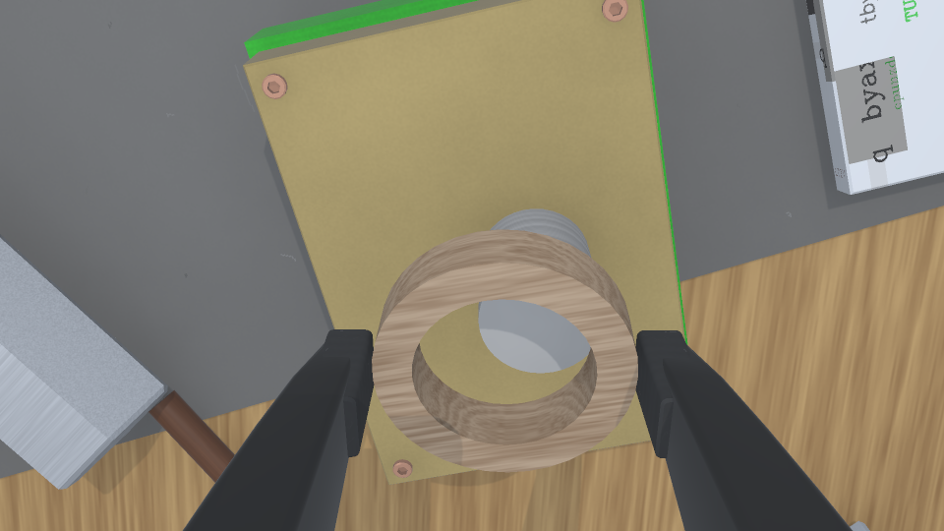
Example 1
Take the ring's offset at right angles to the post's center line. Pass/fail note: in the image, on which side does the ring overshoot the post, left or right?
Left
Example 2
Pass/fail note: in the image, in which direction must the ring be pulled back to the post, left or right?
Right
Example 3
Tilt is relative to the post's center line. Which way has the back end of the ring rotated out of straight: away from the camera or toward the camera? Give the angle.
Away from the camera, 5°
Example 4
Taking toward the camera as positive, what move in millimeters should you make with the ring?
0.7 mm
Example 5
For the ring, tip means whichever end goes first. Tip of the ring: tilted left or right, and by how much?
Right by 2°
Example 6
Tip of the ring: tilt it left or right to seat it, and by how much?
Left by 2°
